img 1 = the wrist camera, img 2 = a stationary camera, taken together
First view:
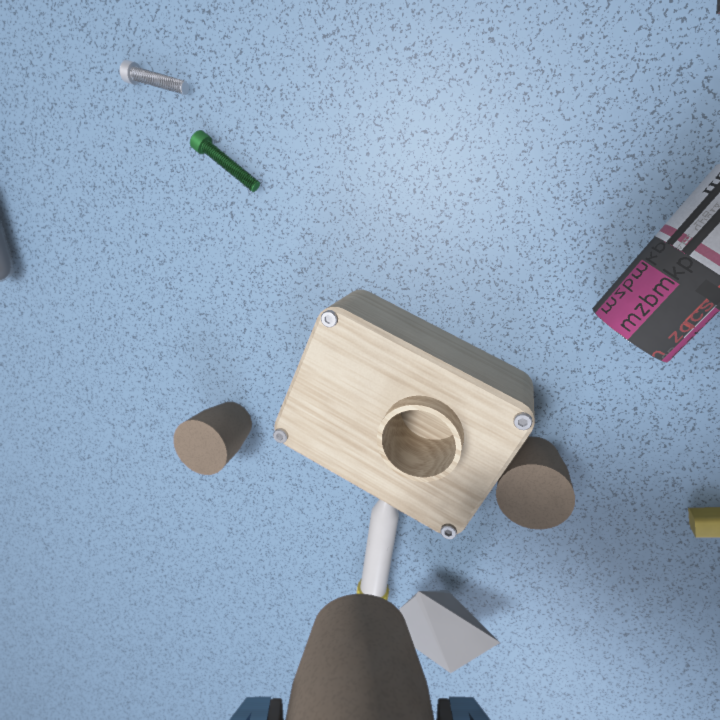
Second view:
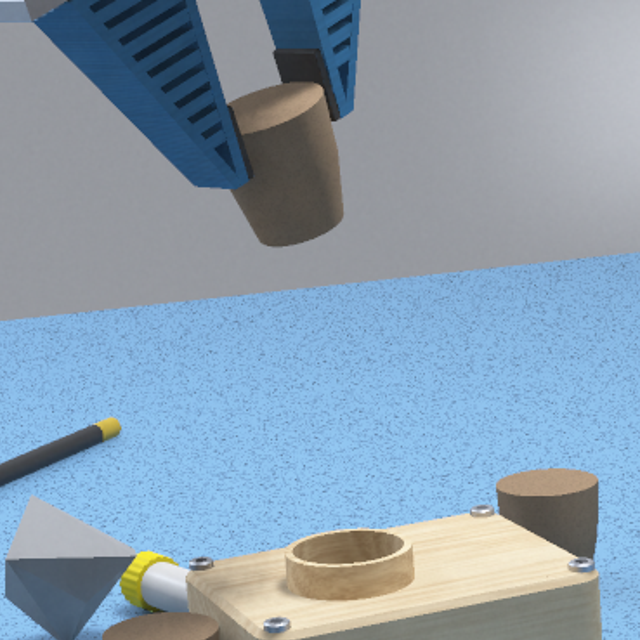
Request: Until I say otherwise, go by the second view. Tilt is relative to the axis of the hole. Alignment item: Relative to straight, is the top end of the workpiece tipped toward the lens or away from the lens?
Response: The top end is tipped 13° toward the lens.
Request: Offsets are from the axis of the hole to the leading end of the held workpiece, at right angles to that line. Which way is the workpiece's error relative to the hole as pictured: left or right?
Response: Left
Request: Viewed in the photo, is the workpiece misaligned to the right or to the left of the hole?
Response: Left
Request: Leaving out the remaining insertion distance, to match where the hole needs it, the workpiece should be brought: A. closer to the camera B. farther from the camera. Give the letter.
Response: A
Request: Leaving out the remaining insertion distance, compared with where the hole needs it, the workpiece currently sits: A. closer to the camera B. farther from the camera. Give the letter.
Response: B
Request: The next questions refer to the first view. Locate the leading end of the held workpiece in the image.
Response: [359, 630]
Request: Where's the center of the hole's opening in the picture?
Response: [417, 444]
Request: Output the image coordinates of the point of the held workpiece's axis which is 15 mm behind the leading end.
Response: [359, 689]
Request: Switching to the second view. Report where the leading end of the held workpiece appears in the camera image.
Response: [301, 226]
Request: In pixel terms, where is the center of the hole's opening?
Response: [348, 547]
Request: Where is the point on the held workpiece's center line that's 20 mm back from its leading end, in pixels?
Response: [278, 155]
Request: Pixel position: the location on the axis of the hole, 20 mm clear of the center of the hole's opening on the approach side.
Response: [342, 474]
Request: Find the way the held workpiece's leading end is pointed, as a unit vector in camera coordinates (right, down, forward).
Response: [0.31, 0.84, 0.45]
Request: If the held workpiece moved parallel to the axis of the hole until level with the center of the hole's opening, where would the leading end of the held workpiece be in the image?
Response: [328, 547]
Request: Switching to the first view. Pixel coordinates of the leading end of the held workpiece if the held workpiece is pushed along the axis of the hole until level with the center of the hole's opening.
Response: [424, 455]
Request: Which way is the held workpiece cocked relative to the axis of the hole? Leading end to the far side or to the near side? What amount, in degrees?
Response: 6° to the far side
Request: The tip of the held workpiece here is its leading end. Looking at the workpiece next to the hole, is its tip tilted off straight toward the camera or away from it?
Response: Its tip is tilted off away from the camera.
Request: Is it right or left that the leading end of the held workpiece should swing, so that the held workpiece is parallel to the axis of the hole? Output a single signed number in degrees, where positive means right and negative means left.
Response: 16
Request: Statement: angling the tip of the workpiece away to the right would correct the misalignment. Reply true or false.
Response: true
